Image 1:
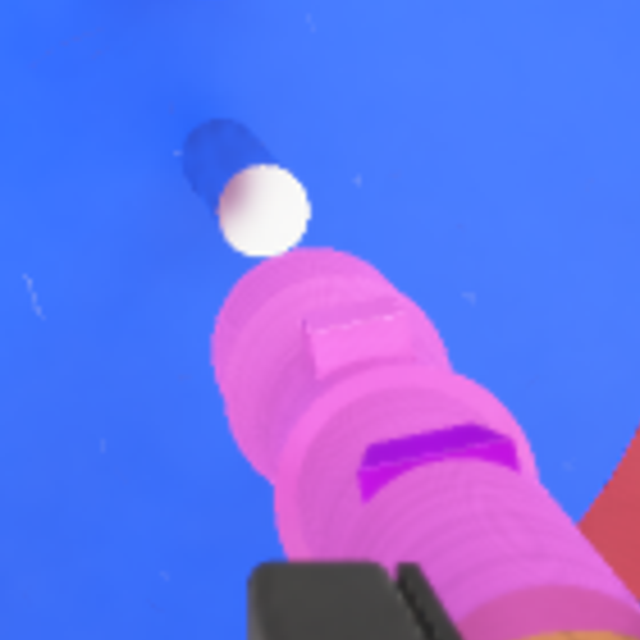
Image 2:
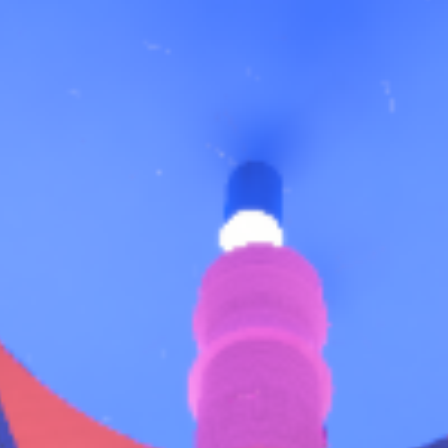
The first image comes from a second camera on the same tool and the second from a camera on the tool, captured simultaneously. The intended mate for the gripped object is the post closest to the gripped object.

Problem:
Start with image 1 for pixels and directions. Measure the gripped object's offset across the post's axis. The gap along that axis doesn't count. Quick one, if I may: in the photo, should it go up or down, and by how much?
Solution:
Up, 3.7 mm
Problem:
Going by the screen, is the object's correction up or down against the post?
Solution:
The correction is up on the screen.
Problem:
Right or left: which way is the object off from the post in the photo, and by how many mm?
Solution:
Left, 2.2 mm
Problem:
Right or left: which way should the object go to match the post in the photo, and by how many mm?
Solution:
Right, 2.2 mm
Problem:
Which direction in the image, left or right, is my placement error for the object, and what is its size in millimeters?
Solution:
Left, 2.2 mm
